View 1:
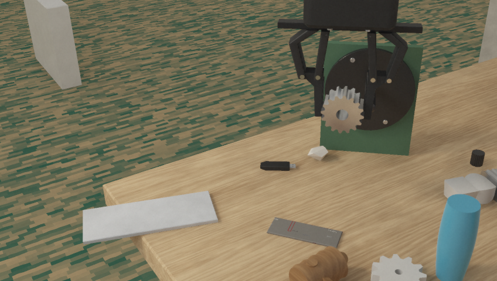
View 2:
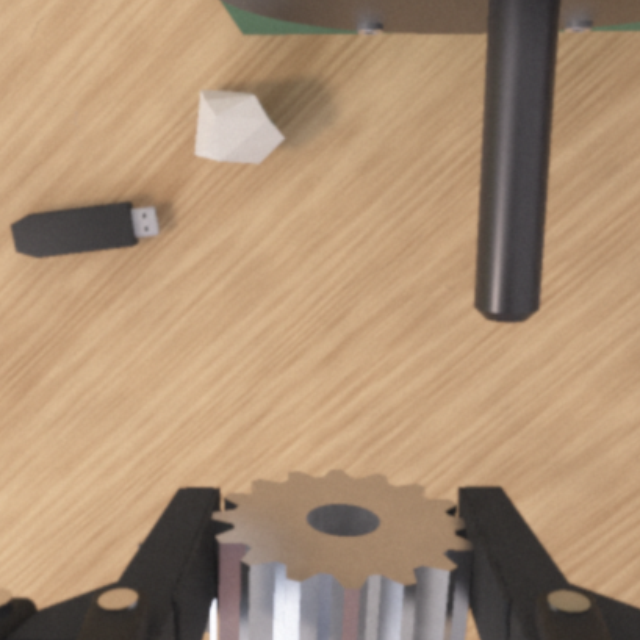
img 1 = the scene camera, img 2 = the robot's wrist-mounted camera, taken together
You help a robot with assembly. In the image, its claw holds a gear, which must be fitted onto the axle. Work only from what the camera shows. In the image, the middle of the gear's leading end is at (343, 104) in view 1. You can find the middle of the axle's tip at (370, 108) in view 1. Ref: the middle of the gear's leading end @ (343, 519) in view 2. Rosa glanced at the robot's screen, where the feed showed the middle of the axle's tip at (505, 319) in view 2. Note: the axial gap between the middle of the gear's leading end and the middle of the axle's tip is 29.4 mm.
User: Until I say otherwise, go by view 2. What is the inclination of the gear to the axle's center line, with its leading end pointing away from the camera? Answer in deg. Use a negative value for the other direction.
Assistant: -1
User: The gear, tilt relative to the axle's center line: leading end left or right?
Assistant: right
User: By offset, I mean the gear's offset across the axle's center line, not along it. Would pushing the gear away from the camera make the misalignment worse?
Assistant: No
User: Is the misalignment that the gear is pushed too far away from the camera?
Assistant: No
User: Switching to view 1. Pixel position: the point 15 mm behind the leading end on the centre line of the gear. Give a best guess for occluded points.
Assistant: (342, 111)
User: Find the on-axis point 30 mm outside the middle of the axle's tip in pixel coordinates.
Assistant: (370, 122)
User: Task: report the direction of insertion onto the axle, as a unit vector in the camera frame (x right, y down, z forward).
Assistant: [0.18, -0.49, 0.85]
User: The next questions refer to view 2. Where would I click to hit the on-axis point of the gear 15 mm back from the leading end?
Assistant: (338, 603)
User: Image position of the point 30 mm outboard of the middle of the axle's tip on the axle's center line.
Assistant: (496, 484)
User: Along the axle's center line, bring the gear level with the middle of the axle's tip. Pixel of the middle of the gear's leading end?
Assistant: (345, 338)
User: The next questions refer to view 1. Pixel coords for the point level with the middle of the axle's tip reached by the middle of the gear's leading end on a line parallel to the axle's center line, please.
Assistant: (345, 92)
